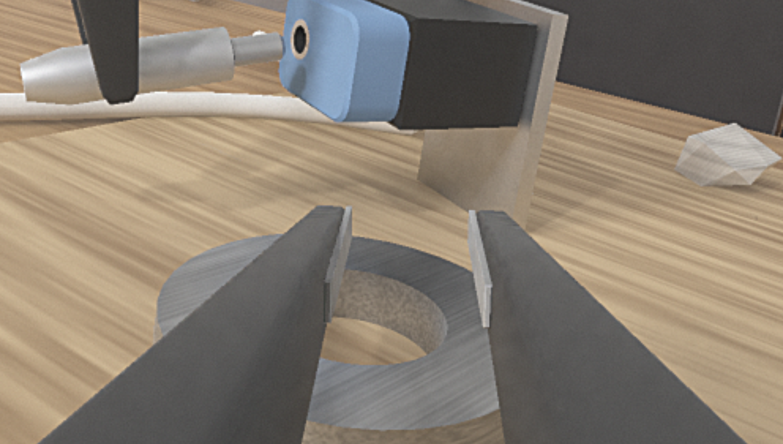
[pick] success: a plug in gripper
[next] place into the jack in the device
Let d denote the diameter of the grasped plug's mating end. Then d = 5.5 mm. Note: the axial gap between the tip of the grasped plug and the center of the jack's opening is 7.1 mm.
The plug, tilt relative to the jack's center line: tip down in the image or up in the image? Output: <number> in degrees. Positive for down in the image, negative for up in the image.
-10
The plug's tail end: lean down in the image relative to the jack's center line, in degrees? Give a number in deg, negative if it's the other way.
10
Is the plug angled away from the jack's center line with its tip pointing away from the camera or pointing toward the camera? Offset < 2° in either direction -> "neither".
Toward
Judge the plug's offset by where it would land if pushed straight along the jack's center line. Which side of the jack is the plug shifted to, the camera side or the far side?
The camera side, 6.4 mm.
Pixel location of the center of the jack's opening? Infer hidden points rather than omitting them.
[300, 39]
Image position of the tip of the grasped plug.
[282, 45]
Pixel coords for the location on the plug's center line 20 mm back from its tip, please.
[179, 60]
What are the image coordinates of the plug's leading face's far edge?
[279, 45]
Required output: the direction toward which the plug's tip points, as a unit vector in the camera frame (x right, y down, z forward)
[0.90, -0.16, 0.41]
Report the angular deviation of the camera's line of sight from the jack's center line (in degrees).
63°
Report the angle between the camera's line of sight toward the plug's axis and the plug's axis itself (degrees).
74°
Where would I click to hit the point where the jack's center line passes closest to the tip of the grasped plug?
[268, 38]
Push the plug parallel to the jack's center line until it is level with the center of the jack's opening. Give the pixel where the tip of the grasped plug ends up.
[314, 46]
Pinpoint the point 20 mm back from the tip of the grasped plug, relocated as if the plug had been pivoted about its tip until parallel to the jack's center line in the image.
[182, 42]
